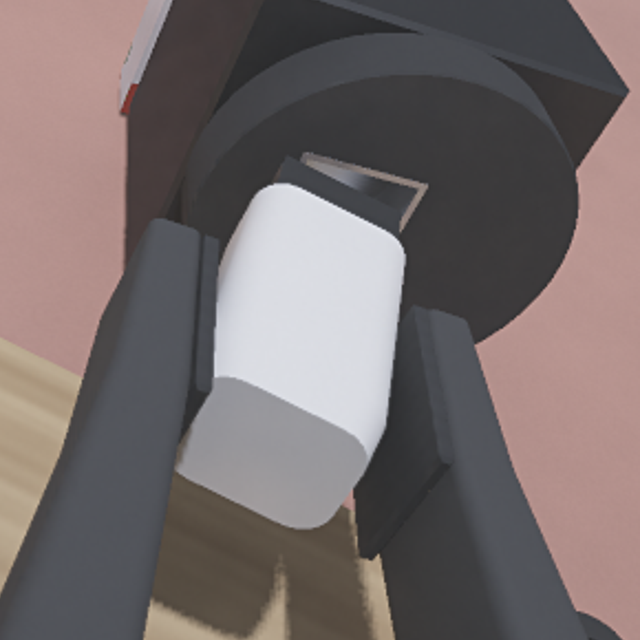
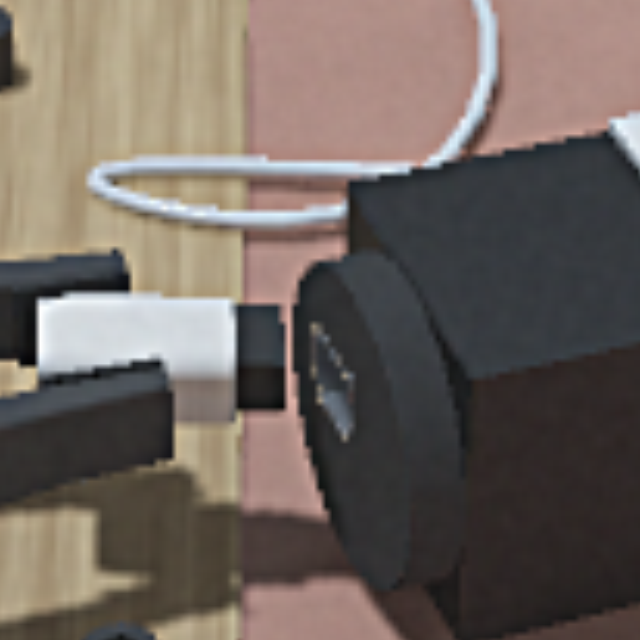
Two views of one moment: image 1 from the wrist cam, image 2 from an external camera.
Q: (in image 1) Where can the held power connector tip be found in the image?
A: x=323, y=218
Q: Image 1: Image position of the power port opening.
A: x=345, y=208
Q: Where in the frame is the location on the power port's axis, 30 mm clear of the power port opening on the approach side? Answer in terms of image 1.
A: x=379, y=348
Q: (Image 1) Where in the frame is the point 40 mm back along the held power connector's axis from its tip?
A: x=278, y=397
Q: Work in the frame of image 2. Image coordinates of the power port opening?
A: x=332, y=385
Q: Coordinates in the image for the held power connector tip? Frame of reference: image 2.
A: x=284, y=362
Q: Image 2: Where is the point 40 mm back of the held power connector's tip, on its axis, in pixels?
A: x=85, y=361
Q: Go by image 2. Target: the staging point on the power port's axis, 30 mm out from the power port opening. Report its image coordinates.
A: x=192, y=415
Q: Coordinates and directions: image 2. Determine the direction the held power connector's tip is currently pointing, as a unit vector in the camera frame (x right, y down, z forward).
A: [0.99, -0.01, 0.10]
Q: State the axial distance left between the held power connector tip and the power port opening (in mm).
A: 8.1 mm
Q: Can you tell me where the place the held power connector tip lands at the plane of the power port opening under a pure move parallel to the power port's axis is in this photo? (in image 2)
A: x=321, y=354
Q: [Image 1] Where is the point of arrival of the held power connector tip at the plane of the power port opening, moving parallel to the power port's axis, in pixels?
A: x=316, y=185
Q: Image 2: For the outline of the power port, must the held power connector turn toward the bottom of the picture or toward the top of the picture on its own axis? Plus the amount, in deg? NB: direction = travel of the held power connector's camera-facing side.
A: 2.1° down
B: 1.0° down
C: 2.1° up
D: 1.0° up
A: C
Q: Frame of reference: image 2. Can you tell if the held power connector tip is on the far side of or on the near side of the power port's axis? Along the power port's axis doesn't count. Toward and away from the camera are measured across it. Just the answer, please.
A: Far side
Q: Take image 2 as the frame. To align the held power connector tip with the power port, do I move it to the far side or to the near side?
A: Near side
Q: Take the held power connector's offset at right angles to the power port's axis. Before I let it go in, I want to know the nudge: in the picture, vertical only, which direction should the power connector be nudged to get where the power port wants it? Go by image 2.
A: Down
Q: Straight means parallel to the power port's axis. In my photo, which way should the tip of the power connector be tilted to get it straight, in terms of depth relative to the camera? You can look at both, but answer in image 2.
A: Away from the camera
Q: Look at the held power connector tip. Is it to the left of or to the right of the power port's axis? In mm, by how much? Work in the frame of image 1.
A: Left, 3.7 mm
